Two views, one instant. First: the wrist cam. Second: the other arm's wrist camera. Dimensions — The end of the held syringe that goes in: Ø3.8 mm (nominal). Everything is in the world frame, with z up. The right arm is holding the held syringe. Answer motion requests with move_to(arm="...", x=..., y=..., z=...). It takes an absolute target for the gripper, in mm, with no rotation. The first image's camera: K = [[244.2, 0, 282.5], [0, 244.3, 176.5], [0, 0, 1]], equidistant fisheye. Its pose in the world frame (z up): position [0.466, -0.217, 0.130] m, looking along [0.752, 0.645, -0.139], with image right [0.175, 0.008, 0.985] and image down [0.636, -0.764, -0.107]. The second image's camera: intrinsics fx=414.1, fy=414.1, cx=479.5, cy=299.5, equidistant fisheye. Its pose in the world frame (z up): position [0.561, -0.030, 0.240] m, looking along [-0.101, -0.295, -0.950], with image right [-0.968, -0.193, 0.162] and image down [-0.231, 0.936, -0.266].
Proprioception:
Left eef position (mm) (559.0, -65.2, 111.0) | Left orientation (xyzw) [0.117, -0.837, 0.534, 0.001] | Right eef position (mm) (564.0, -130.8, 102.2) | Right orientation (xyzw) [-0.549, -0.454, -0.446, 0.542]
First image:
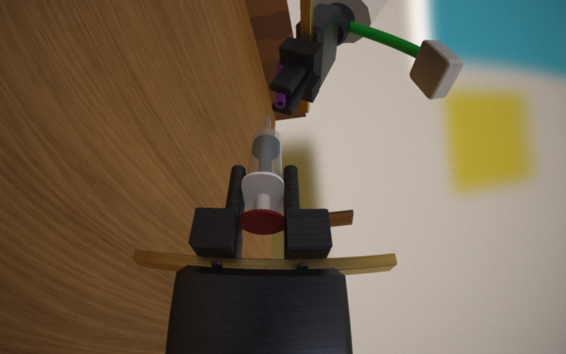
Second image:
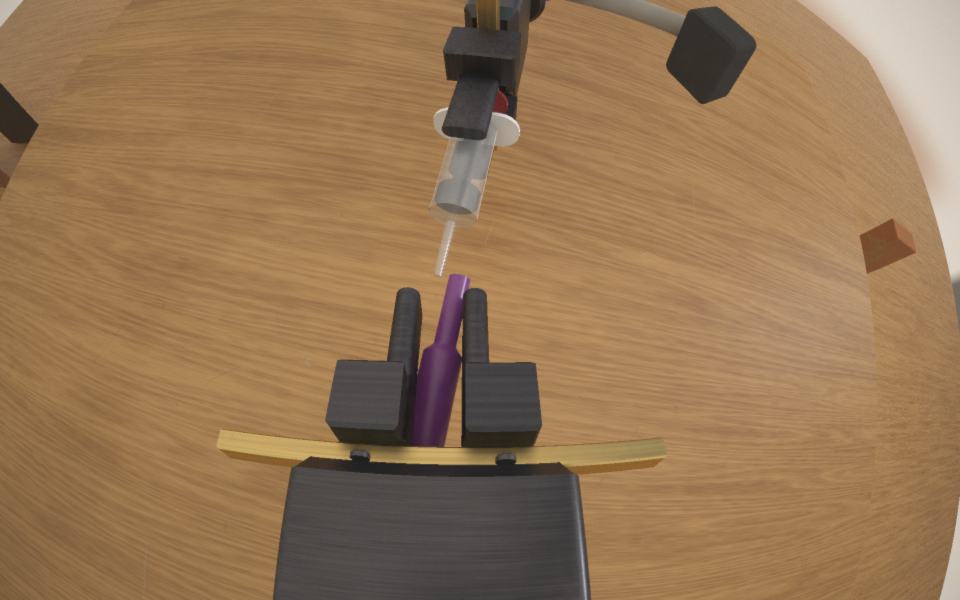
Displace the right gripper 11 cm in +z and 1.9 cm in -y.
move_to(arm="right", x=564.0, y=-149.8, z=212.2)

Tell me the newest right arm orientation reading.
[-0.549, -0.454, -0.446, 0.542]

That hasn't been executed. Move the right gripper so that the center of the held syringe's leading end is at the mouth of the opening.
move_to(arm="right", x=556.7, y=-128.5, z=112.0)
